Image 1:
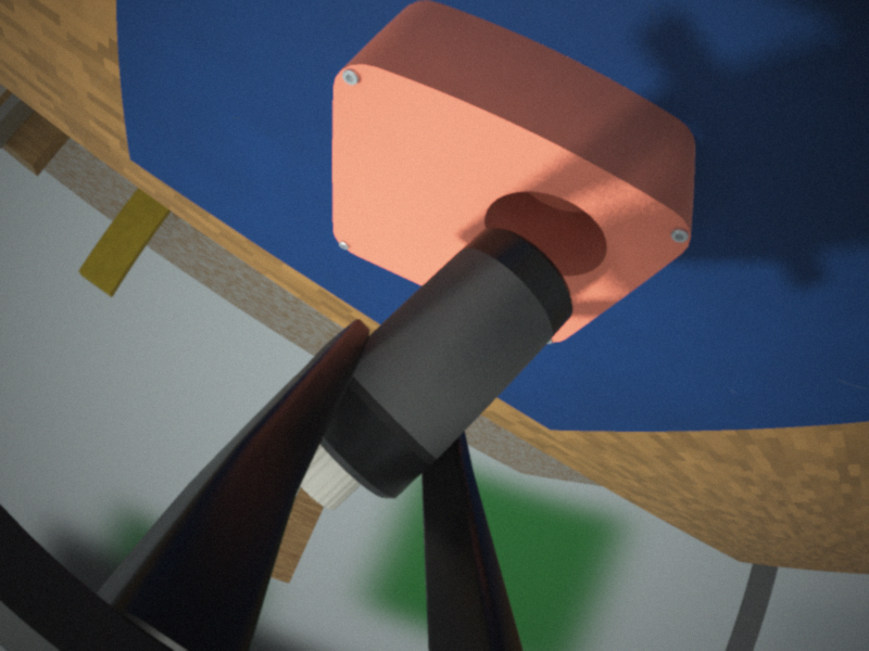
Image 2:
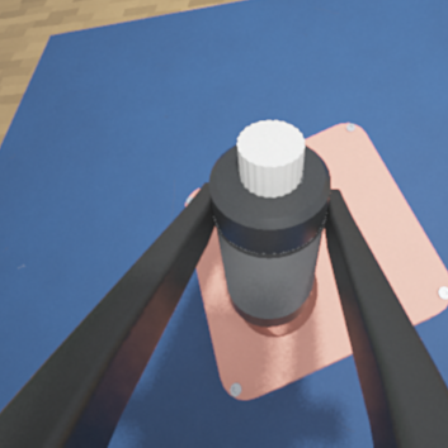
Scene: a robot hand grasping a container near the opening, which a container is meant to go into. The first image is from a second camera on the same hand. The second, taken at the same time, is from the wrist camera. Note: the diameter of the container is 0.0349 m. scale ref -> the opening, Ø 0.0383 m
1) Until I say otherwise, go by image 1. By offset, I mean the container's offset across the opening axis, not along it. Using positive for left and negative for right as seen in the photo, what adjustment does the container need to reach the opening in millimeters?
-1 mm
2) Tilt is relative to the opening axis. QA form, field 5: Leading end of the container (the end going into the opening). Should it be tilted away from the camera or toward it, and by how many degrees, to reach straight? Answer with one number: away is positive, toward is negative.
7°
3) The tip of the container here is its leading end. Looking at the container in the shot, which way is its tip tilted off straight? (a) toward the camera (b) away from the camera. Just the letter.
a
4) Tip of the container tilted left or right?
Right
